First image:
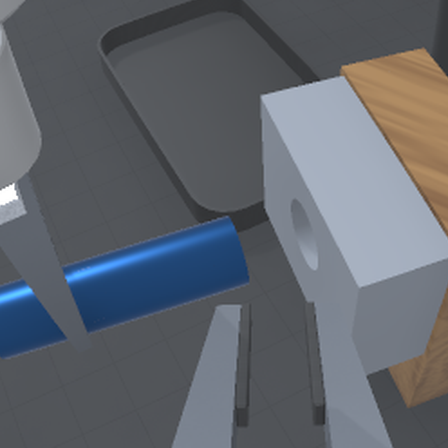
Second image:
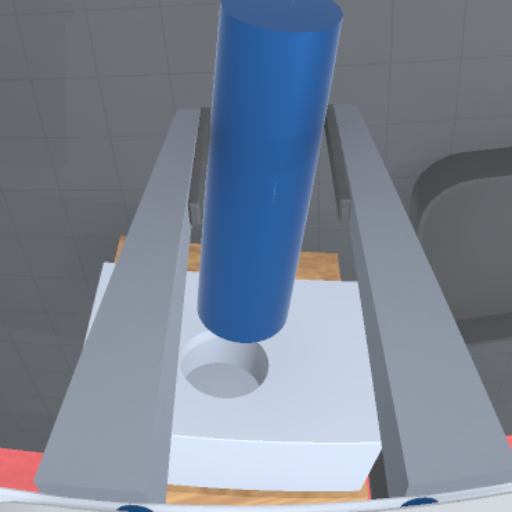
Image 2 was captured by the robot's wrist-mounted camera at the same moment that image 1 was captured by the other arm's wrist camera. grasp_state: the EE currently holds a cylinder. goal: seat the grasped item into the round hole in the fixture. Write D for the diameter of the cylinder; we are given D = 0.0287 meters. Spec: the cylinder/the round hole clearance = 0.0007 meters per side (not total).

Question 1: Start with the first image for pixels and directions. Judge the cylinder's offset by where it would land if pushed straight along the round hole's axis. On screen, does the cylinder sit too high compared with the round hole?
Yes
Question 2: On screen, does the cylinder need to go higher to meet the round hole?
No
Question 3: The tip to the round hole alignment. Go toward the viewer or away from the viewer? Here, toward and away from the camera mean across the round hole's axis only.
toward
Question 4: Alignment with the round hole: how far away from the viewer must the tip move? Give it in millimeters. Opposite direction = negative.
-4.2
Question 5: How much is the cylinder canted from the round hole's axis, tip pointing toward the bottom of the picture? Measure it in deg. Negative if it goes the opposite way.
-1
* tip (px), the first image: [237, 250]
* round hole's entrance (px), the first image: [304, 234]
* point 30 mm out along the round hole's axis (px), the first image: [233, 255]
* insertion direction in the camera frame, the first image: [0.94, -0.27, 0.20]
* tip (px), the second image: [242, 308]
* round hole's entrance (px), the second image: [224, 362]
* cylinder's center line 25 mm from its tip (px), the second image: [250, 252]
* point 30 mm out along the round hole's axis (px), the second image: [231, 307]
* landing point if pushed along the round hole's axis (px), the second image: [235, 357]
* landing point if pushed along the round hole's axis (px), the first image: [300, 231]
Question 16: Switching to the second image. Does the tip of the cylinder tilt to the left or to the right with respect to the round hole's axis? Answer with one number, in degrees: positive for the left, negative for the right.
0
